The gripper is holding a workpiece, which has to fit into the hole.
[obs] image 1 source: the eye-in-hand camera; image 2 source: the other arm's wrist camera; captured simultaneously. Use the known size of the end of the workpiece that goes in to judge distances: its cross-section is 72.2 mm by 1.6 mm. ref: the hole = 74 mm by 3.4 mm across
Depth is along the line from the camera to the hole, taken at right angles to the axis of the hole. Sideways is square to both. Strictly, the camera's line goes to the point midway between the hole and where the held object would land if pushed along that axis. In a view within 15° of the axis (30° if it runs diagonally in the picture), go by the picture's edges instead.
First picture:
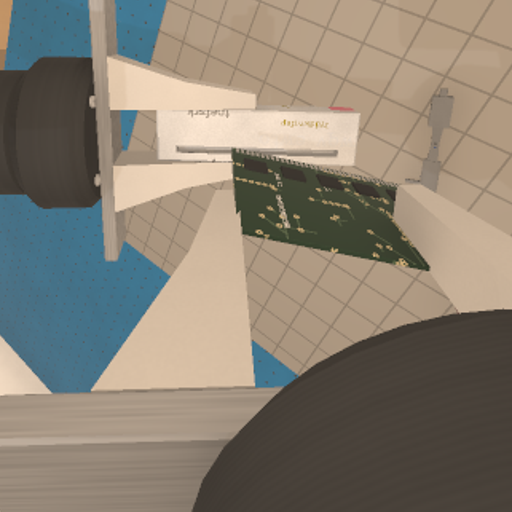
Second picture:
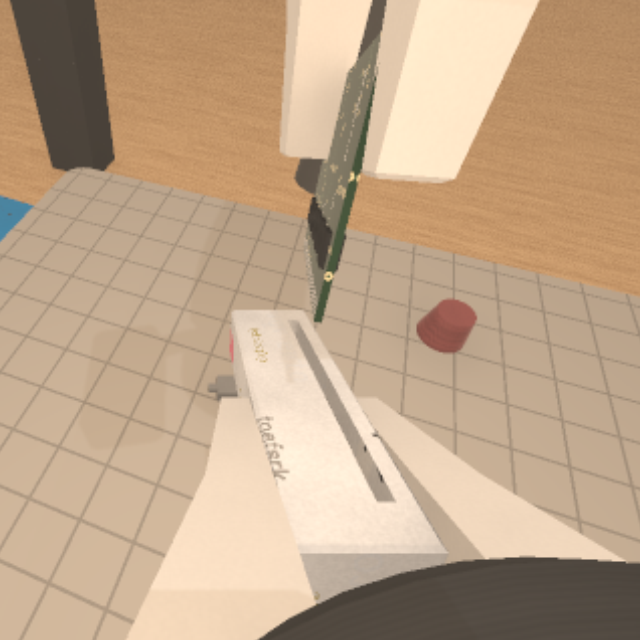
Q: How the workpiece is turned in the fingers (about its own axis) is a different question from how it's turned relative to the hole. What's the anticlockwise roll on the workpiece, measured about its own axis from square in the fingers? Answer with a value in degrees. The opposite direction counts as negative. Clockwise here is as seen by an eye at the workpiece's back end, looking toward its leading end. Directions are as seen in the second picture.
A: -15.3
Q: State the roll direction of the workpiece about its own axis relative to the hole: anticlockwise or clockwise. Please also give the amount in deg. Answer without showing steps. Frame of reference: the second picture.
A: 12.4° clockwise
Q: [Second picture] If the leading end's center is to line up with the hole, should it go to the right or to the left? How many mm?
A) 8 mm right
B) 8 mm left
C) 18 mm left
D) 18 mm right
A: A
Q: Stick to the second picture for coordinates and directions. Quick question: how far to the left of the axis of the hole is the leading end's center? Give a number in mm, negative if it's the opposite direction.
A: 8
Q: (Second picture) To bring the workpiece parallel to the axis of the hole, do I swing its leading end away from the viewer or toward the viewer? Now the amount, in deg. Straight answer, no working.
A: 3.8° away
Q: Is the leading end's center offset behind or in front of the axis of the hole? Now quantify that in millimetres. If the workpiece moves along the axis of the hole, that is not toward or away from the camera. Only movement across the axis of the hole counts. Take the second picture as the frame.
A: 22 mm behind
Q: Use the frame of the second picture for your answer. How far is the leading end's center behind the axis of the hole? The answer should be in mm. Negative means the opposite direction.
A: 22
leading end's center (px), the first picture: (318, 167)
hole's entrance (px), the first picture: (256, 151)
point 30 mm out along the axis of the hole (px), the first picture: (262, 175)
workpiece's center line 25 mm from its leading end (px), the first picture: (337, 202)
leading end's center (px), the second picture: (309, 274)
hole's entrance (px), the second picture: (325, 383)
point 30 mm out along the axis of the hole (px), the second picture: (343, 267)
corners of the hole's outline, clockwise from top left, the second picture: (287, 320), (297, 320), (396, 501), (376, 501)
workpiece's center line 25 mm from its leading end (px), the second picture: (332, 180)
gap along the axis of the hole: 20 mm
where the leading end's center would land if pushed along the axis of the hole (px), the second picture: (301, 339)
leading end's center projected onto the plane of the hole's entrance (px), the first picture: (308, 152)
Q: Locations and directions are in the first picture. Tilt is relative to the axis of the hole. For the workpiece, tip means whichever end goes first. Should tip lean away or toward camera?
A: away
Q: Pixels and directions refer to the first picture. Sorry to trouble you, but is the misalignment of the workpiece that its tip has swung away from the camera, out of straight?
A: No
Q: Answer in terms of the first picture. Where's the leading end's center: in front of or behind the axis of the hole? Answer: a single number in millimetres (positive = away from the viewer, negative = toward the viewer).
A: 10
